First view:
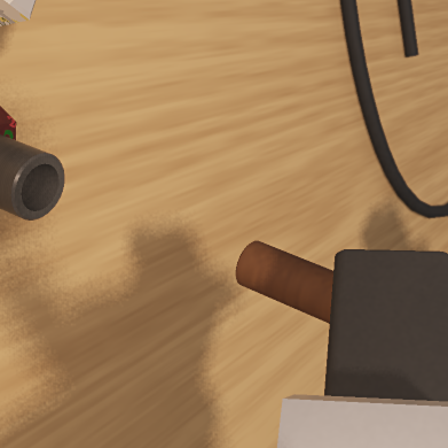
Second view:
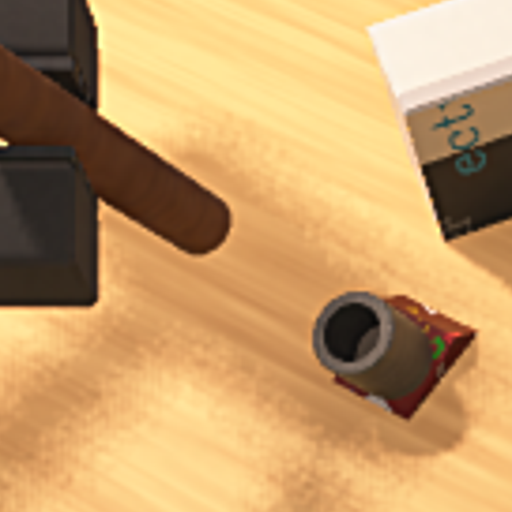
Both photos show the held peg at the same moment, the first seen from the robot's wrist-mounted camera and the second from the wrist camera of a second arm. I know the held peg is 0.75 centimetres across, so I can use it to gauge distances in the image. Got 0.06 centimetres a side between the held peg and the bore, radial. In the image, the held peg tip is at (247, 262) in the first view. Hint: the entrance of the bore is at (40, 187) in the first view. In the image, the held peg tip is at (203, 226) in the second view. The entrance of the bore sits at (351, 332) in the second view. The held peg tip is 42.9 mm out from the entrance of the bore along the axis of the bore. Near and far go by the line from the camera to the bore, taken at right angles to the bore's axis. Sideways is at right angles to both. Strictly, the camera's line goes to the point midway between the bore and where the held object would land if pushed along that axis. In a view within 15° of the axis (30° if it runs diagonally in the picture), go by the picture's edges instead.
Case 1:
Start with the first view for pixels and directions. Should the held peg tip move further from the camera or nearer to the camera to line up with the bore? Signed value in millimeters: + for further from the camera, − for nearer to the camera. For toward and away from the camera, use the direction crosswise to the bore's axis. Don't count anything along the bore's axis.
-1.0
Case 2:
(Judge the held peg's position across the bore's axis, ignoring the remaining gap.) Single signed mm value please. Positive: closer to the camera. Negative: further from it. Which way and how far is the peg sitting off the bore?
-1.0
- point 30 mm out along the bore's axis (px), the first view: (175, 243)
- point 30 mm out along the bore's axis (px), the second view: (245, 263)
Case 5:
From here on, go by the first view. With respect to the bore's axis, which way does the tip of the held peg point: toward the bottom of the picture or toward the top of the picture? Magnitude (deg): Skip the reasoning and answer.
1° up
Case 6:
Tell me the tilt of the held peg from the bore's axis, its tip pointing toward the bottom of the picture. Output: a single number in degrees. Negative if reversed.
-1
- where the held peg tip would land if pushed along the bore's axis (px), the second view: (364, 331)
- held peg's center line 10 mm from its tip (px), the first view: (302, 285)
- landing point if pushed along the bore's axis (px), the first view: (47, 181)
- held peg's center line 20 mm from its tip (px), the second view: (100, 158)
